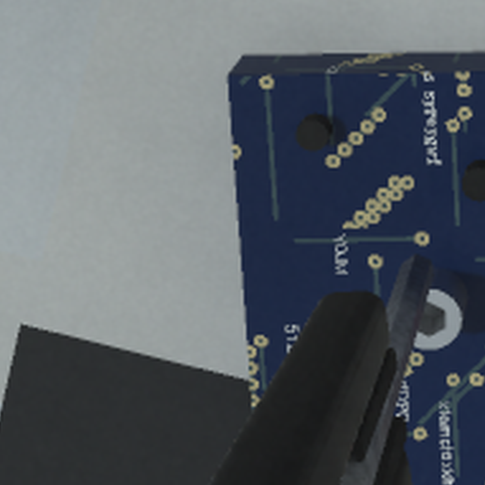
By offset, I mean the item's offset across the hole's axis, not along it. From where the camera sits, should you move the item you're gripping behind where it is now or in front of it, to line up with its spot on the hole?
Behind

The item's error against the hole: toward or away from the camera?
Toward

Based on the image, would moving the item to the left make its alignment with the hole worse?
Yes

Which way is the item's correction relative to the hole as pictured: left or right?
Right

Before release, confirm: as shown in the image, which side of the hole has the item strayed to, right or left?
Left

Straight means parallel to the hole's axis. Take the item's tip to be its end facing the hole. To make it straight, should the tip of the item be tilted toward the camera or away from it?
The tip should be tilted 5° toward the camera.

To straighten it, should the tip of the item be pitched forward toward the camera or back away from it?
The tip should be pitched forward toward the camera.
